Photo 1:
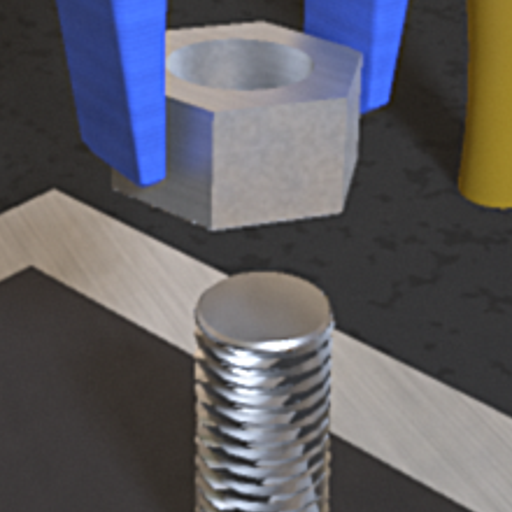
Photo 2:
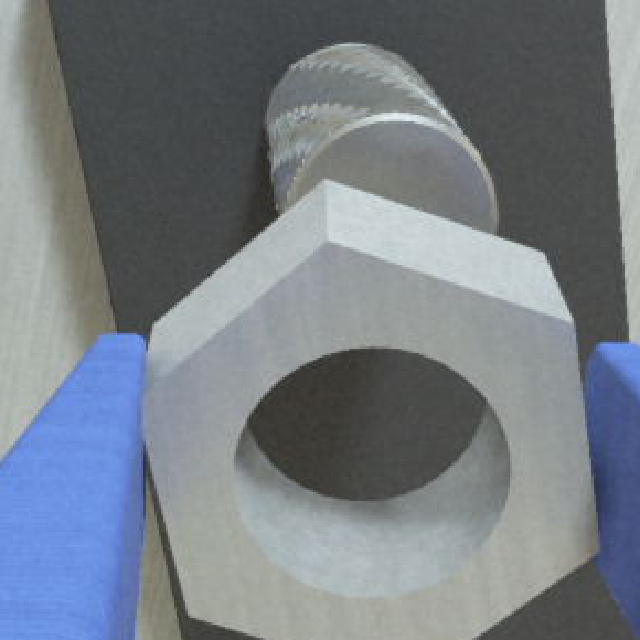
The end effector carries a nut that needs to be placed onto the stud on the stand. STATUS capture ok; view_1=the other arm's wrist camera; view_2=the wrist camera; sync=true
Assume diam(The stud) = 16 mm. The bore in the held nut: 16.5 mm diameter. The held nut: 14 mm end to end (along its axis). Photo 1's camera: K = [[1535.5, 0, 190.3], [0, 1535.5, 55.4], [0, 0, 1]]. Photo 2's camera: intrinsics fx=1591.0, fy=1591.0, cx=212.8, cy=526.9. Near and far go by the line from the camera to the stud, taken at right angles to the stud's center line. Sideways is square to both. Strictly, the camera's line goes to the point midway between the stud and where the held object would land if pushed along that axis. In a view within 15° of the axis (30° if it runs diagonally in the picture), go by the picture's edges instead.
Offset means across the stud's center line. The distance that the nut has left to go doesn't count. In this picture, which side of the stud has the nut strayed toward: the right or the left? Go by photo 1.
It has strayed toward the left.

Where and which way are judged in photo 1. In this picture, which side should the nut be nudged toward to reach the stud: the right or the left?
It should be nudged toward the right.

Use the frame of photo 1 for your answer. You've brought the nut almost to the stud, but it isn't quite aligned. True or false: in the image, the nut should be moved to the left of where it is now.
False

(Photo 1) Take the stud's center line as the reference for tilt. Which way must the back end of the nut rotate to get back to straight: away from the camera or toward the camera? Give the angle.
Toward the camera, 4°

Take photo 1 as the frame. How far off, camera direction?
8 mm too far from the camera.
